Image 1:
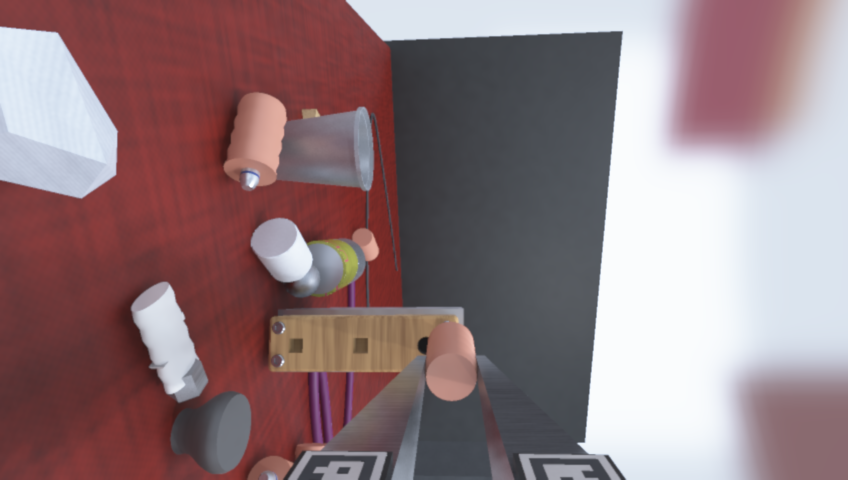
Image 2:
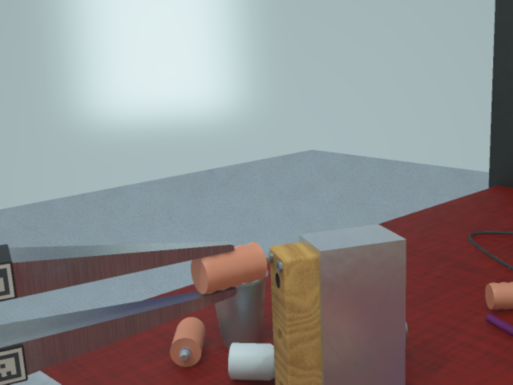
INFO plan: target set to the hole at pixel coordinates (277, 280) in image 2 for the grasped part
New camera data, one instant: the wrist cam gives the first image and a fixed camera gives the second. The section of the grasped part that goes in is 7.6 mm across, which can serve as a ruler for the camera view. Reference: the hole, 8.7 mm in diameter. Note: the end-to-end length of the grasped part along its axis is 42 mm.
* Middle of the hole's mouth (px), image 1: [426, 345]
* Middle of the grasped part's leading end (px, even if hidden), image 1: [450, 337]
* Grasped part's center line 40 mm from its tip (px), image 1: [451, 374]
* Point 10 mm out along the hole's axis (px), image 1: [425, 348]
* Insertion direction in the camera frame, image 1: [0.06, 0.12, 0.99]
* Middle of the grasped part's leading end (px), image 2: [268, 258]
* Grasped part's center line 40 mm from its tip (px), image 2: [202, 274]
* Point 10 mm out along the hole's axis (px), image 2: [260, 283]
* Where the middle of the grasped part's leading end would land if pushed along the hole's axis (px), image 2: [274, 257]
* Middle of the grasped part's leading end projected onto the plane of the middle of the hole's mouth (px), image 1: [450, 337]

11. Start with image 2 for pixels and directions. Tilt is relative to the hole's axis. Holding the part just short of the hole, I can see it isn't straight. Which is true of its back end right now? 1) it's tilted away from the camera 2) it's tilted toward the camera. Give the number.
2

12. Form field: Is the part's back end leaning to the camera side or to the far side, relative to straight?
The back end leans 15° to the camera side.

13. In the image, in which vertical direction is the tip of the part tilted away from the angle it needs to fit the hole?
Up

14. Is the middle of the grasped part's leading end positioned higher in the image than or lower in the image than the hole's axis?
Higher

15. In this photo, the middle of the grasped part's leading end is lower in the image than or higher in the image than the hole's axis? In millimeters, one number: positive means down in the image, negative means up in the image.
-12.6
